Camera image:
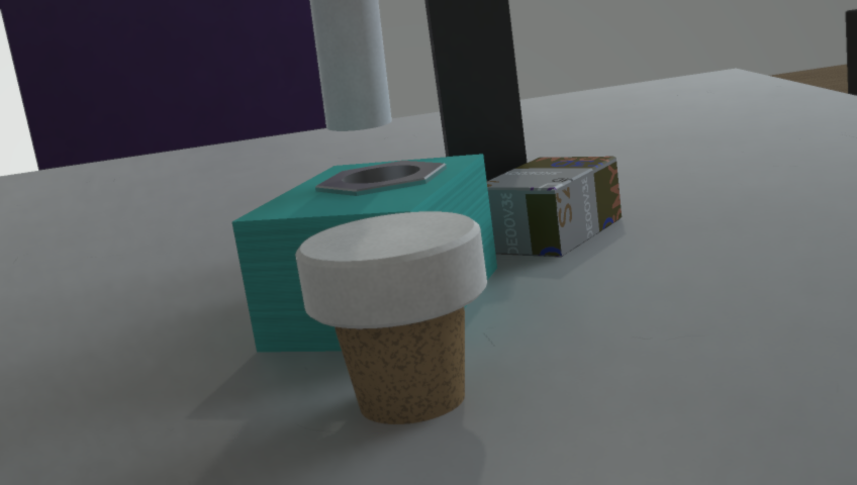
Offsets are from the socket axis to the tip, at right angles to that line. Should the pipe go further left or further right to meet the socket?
right

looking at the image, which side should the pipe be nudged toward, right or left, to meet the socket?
right

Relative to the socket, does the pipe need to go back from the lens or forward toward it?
Forward toward the lens, 5.1 mm.

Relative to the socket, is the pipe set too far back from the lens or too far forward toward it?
Too far back from the lens, 5.1 mm.

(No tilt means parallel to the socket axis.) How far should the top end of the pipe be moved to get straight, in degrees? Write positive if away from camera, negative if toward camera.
+3°

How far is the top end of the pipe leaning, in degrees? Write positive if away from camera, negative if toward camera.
-3°

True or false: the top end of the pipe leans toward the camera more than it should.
True

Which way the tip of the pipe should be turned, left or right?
It should be turned to the right.

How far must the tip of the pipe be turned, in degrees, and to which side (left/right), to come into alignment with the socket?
2 degrees, right

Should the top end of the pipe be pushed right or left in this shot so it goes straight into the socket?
Left.
